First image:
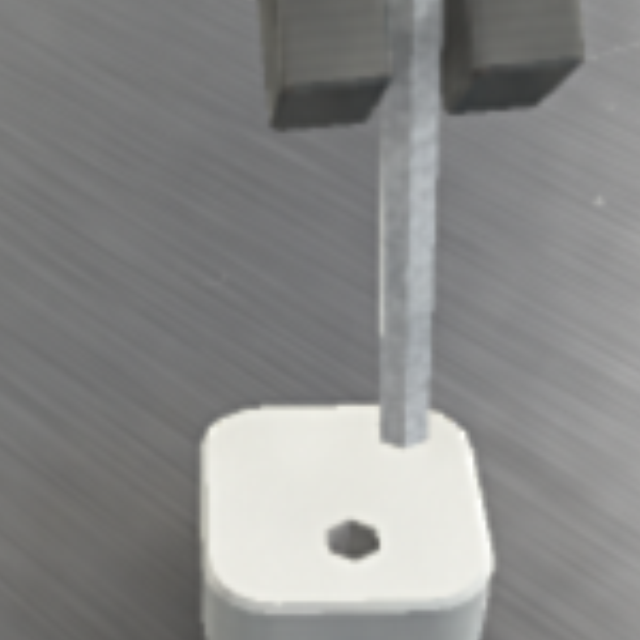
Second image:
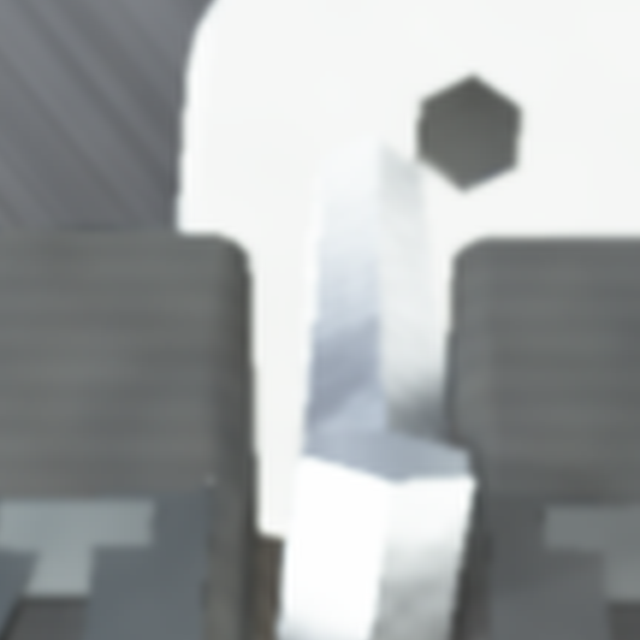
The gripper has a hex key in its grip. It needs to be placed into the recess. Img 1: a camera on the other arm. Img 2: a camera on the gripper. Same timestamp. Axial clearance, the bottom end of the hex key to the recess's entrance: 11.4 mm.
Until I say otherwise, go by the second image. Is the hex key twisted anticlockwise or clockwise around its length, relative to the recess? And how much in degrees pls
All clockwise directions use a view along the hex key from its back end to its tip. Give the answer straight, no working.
clockwise, 3 degrees

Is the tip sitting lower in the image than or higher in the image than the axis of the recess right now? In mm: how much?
lower, 1.7 mm

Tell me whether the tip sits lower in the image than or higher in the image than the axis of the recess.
lower

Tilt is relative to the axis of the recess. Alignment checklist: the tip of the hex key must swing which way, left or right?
right

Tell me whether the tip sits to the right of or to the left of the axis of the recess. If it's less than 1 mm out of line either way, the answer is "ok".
left

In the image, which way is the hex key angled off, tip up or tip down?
Tip up

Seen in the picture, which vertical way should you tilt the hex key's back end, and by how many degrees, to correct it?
Up, 7°

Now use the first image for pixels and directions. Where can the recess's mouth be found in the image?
[352, 540]

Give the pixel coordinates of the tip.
[403, 435]

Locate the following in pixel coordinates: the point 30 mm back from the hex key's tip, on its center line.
[409, 124]

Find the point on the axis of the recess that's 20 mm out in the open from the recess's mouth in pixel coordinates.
[365, 379]

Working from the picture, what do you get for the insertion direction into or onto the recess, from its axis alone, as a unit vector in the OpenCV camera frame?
[0.01, 0.68, 0.73]

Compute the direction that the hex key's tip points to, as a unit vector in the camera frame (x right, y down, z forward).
[0.06, 0.76, 0.65]

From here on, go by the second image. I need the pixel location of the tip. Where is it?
[367, 190]

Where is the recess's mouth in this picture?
[469, 133]

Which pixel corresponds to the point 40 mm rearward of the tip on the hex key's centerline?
[372, 475]

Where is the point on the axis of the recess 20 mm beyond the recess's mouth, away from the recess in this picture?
[468, 165]

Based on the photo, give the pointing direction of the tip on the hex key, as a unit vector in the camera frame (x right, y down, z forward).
[0.00, -0.28, 0.96]

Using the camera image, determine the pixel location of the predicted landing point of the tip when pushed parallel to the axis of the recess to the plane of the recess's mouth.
[377, 170]

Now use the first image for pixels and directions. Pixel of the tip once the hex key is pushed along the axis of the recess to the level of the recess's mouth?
[393, 523]

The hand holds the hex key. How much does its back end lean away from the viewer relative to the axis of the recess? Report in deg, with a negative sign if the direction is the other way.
+6

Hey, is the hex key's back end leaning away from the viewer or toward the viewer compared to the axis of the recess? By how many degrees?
away, 6 degrees
